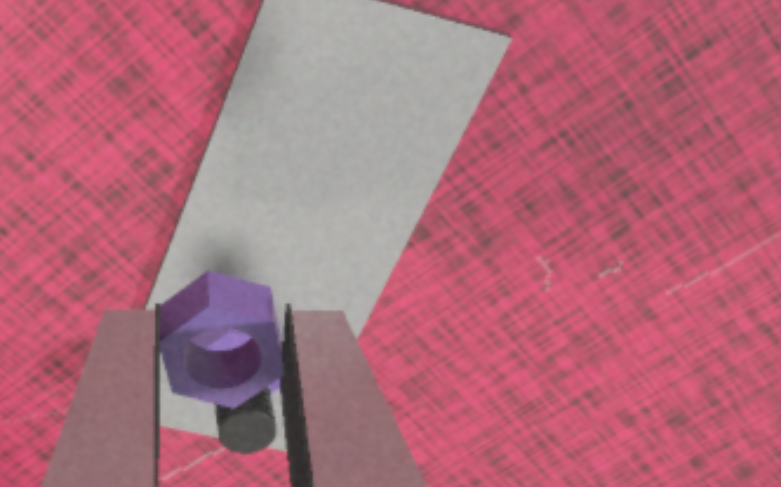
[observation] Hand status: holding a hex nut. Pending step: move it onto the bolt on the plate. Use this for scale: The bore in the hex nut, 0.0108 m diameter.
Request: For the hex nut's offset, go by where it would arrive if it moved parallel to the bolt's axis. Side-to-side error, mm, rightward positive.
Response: -1.6 mm
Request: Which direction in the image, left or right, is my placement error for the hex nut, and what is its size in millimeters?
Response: Left, 1.6 mm
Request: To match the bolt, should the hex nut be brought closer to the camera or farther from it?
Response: Farther
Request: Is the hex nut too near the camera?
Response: Yes
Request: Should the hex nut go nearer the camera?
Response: No
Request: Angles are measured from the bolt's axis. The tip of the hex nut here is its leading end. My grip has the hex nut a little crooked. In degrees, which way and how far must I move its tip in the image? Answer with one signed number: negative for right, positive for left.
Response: 3.1°
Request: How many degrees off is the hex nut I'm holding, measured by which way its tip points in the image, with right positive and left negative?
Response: 3.1°
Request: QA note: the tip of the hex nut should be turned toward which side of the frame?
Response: Left
